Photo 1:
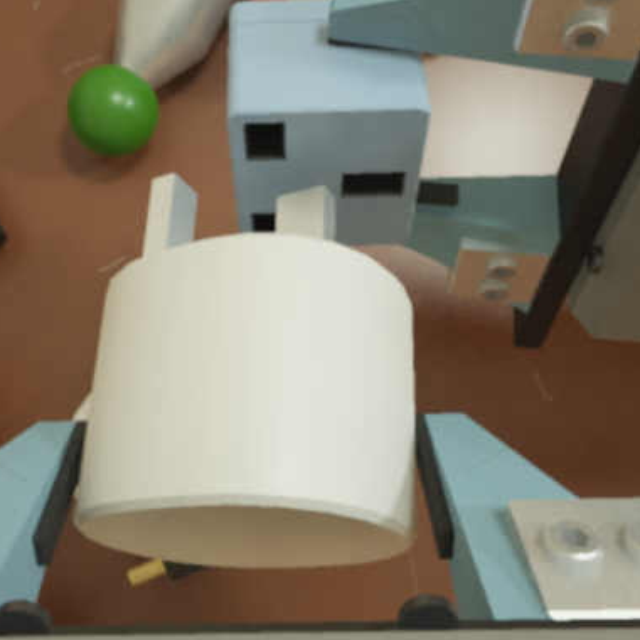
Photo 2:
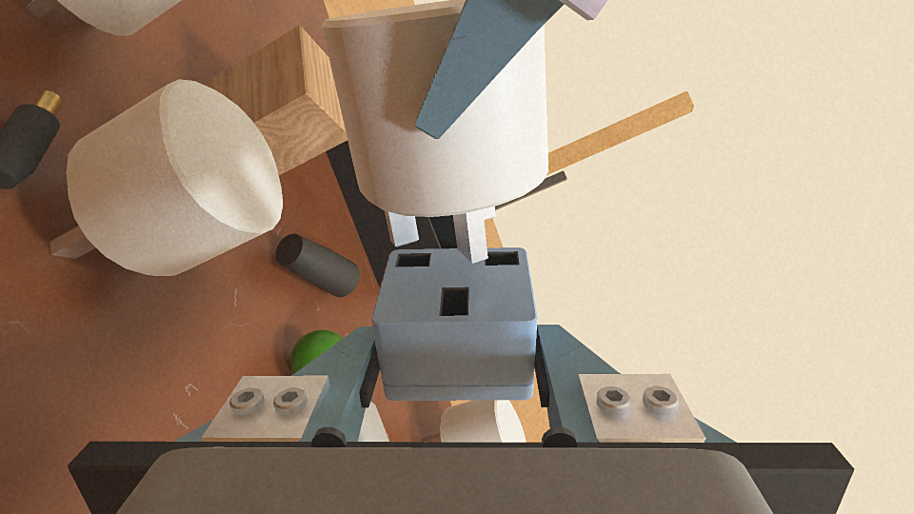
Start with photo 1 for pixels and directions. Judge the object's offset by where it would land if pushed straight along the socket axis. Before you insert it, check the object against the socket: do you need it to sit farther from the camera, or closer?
Farther

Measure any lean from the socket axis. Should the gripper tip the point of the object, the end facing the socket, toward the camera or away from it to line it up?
Away from it

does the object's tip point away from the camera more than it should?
no

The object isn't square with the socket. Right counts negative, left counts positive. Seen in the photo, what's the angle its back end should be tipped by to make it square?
-3°

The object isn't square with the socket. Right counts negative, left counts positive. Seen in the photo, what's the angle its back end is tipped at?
3°

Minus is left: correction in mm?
10.0 mm

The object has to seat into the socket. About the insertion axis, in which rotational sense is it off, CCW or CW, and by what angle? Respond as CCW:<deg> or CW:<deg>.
CCW:26

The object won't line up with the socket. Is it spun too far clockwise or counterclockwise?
It's spun 26° too far counterclockwise.
